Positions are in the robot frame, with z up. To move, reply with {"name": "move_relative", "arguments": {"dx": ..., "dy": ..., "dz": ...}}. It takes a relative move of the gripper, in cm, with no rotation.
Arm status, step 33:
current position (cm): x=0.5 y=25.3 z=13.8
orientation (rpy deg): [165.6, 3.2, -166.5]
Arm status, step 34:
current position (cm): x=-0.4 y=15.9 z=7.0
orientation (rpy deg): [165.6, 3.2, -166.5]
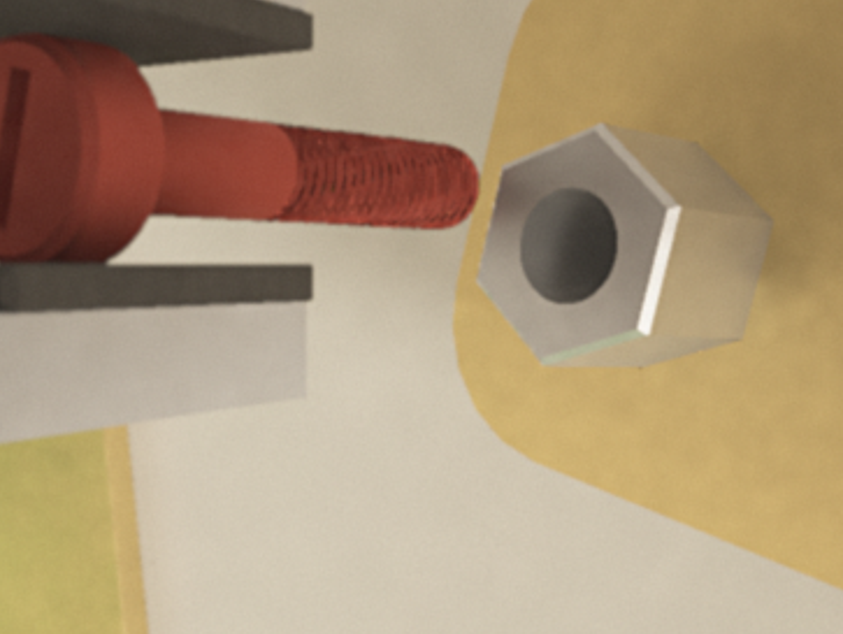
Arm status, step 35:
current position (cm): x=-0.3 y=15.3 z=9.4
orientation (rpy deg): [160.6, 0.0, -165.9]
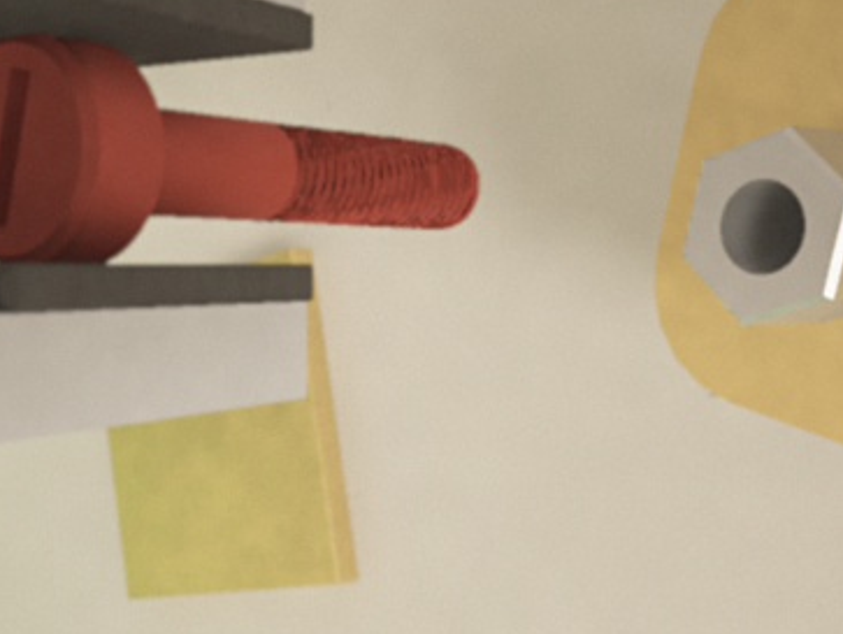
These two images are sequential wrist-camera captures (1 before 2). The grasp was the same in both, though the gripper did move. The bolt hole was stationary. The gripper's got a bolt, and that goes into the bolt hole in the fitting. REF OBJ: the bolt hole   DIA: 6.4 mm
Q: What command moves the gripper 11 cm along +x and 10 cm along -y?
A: {"name": "move_relative", "arguments": {"dx": 11.0, "dy": -10.0, "dz": 0.0}}
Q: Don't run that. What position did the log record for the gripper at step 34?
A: x=-0.4 y=15.9 z=7.0
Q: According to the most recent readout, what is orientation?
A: [160.6, 0.0, -165.9]
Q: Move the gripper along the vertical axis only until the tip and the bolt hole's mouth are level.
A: {"name": "move_relative", "arguments": {"dx": 0.0, "dy": 0.0, "dz": -2.6}}
